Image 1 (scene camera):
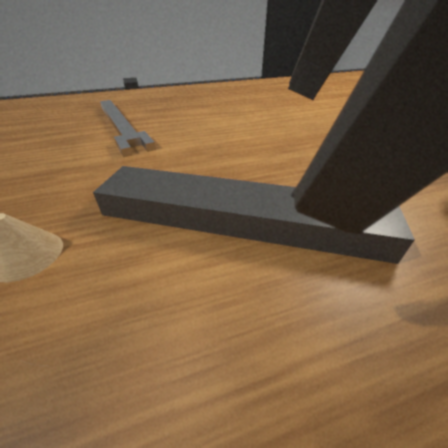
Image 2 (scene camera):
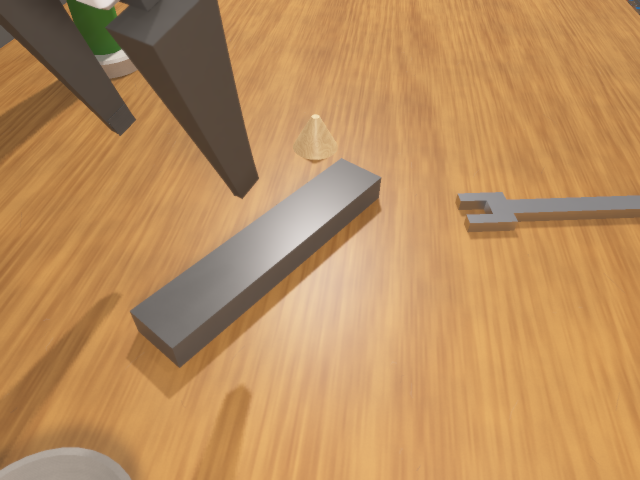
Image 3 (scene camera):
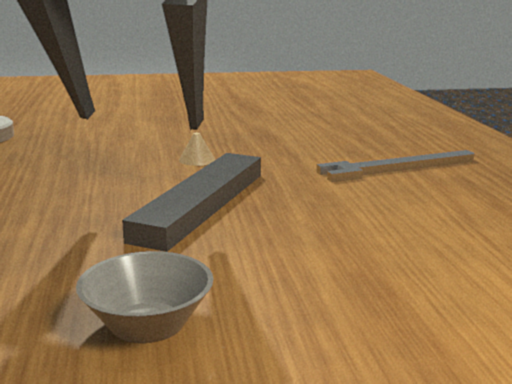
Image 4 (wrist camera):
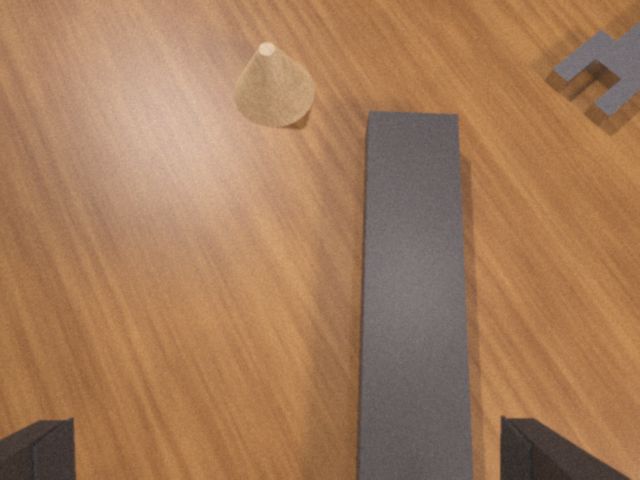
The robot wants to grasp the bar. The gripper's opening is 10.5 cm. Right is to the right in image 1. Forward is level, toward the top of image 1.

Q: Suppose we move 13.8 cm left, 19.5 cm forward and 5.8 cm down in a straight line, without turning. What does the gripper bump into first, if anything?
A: Nothing
